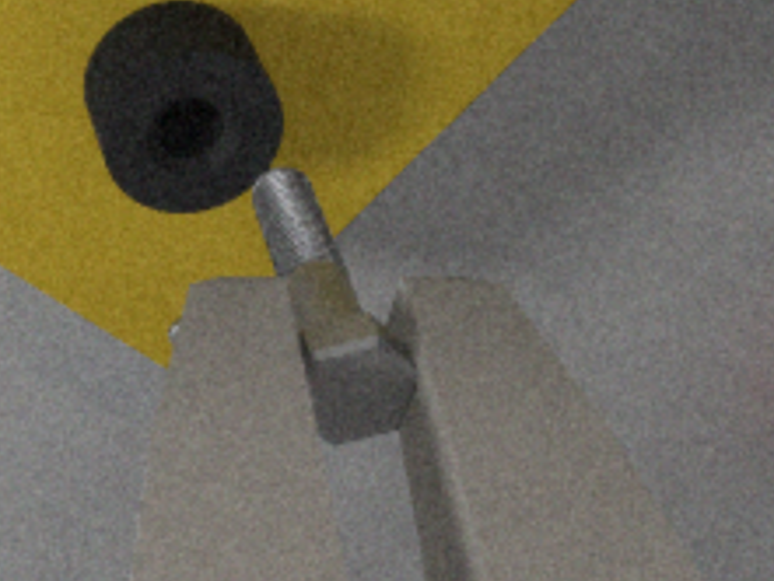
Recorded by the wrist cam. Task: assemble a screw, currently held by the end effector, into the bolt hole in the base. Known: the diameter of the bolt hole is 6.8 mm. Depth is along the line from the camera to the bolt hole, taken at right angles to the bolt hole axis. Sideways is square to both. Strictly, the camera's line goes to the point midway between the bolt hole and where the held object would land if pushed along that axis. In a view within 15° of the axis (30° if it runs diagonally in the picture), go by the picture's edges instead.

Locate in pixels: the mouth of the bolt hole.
[193, 135]

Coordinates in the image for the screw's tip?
[281, 192]

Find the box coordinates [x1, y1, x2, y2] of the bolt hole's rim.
[159, 104, 227, 165]

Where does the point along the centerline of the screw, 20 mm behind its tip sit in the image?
[319, 296]

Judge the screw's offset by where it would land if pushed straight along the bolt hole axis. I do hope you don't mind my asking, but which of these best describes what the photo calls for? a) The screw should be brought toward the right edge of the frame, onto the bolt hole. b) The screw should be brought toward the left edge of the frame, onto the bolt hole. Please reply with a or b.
b

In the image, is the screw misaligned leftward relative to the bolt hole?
No

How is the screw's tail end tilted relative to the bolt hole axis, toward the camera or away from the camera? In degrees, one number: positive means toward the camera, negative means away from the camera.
6

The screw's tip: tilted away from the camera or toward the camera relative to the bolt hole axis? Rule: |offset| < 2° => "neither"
away

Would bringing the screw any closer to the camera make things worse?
No

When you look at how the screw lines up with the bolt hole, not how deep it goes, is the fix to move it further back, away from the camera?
No

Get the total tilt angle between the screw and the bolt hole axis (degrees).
7
